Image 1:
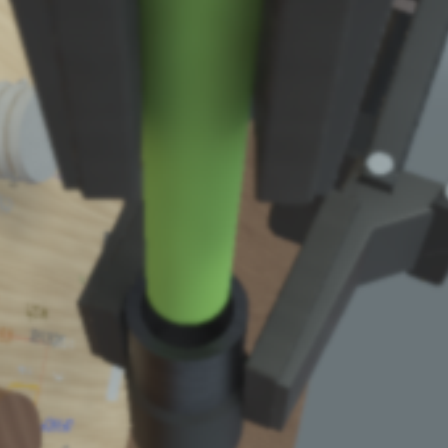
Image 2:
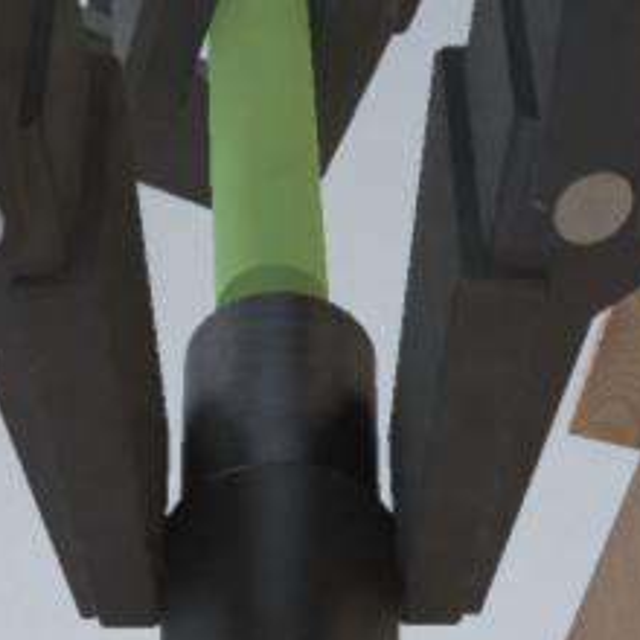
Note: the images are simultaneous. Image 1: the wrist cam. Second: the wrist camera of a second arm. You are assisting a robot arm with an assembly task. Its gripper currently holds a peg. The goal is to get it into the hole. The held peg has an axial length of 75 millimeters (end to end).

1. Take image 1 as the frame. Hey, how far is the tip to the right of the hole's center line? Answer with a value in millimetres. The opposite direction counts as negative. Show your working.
Tip at (187, 292), hole at (187, 307)
Gap along the axis ≈ 7.5 mm
Pushed straight in, it lands at (187, 317)
Its miss has a component of 0.1 px left
Scale that way ≈ 5.93 px/mm
Offset = 0.1 / 5.93 = 0.0 mm
Final answer: 0.0
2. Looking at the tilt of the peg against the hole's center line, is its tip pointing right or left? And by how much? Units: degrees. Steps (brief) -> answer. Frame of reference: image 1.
Tip at (187, 292)
50 mm back along its center line: (197, 73)
If it were straight, that would be at (189, 52)
The difference has a component of 8.2 px right
At about 8.78 px/mm, that's 8.2 / 8.78 = 0.9 mm
Its rear end leans asin(0.9 / 50) = 1° that way, so its tip points left
Final answer: 1° left
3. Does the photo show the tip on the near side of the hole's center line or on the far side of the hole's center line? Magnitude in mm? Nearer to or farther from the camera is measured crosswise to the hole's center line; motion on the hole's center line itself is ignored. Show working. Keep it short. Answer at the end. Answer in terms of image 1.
Image 1: tip at (187, 292), hole at (187, 307)
Image 2: tip at (273, 325), hole at (279, 369)
Let g be the gap along the axis, d the offset away from image 1's camera, and s the offset to the right in image 1
s ≈ 0.0 mm
In image 1 it looks 2.4 mm out along the axis: 0.53 g + 0.85 d = 2.4
In image 2 it looks 4.4 mm out along the axis: 0.74 g + 0.61 d + 0.27 s = 4.4
Solving: g = 7.4 mm, d = -1.8 mm
Final answer: 1.8 mm to the near side
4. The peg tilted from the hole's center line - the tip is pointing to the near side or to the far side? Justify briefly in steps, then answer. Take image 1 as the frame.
If it were straight, the peg would be seen about 33° from end-on
It's seen about 29° from end-on
Its rear end leans 33 - 29 = 4° to the near side, so its tip points to the far side
Final answer: Far side
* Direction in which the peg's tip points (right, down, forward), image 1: [-0.02, 0.37, 0.93]
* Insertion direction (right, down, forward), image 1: [0.00, 0.43, 0.90]
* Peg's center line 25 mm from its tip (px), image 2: (264, 165)
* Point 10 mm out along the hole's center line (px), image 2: (280, 295)
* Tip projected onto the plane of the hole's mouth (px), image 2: (273, 380)
